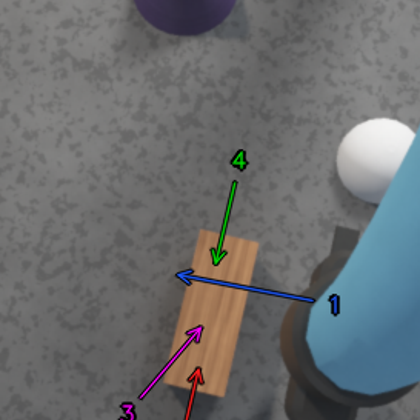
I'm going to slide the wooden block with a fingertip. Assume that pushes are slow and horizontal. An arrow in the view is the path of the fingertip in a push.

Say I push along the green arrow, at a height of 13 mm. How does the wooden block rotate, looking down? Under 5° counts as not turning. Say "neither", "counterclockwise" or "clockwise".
neither
